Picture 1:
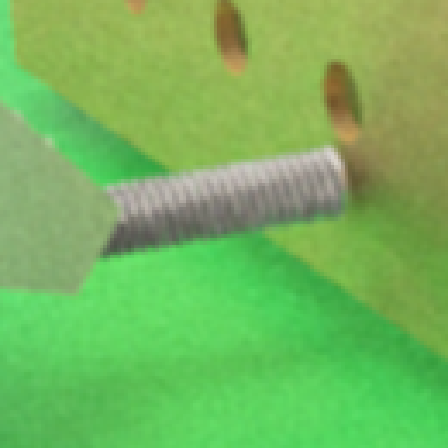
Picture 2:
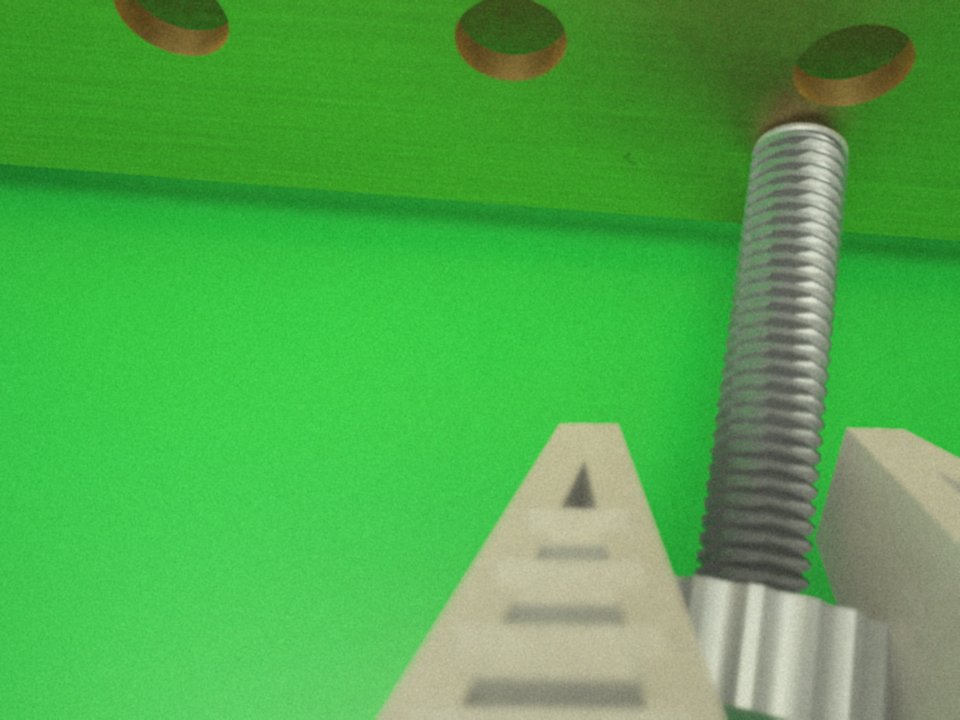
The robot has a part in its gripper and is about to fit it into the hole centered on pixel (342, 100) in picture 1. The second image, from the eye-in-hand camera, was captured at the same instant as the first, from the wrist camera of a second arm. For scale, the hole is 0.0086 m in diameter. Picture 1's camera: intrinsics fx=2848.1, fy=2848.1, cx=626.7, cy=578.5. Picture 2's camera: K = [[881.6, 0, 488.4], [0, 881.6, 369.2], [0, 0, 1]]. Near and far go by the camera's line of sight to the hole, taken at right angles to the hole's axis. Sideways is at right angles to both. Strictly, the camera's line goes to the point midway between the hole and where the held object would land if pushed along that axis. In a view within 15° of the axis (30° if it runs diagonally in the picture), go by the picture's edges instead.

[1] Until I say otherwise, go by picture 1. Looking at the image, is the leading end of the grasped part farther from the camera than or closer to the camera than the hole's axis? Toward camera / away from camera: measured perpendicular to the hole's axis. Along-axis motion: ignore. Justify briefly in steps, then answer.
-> Picture 1: tip at x=335, y=182, hole at x=342, y=100
Picture 2: tip at x=800, y=150, hole at x=853, y=67
Let g be the gap along the axis, d the offset away from picture 1's camera, and s the offset downward in picture 1
s ≈ 8.3 mm
In picture 1 it looks 2.4 mm out along the axis: 0.9 g + 0.44 d - 0.01 s = 2.4
In picture 2 it looks -4.8 mm across the axis (right is positive): -1.0 d - 0.07 s = -4.8
Solving: g = 0.7 mm, d = 4.2 mm
Final answer: Farther
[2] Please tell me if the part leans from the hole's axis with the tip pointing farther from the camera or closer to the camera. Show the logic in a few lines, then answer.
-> Tip at x=335, y=182
20 mm back along its center line: x=155, y=214
If it were straight, that would be at x=165, y=218
The difference has a component of 10.6 px farther from the camera
At about 3.67 px/mm, that's 10.6 / 3.67 = 2.9 mm
Its back end leans asin(2.9 / 20) = 8° that way, so its tip points closer to the camera
Final answer: Closer
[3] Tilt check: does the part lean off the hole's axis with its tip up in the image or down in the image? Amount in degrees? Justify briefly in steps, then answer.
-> Tip at x=335, y=182
20 mm back along its center line: x=155, y=214
If it were straight, that would be at x=165, y=218
The difference has a component of 4.7 px up in the image
At about 9.7 px/mm, that's 4.7 / 9.7 = 0.5 mm
Its back end leans asin(0.5 / 20) = 1° that way, so its tip points down in the image
Final answer: Down, 1°
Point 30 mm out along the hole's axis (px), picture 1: x=78, y=151
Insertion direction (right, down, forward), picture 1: [0.83, -0.25, 0.49]
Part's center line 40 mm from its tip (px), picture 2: x=745, y=621
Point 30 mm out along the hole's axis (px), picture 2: x=893, y=438
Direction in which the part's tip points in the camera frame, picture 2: [0.22, -0.90, 0.37]
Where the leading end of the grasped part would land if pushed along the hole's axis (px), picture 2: x=800, y=144
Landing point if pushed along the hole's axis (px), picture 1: x=341, y=181
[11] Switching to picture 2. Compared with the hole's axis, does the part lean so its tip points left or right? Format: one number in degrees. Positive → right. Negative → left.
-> 8
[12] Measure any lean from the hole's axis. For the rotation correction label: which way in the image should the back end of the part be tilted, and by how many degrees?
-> Right, 8°
